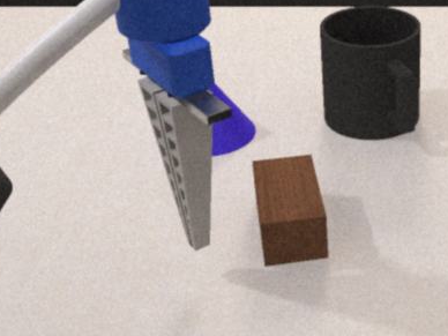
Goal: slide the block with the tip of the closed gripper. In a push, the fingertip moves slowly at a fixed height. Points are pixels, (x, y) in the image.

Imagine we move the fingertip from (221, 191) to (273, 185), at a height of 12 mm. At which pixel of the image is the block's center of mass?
(289, 207)

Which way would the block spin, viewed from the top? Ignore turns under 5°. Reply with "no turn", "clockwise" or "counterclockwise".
clockwise
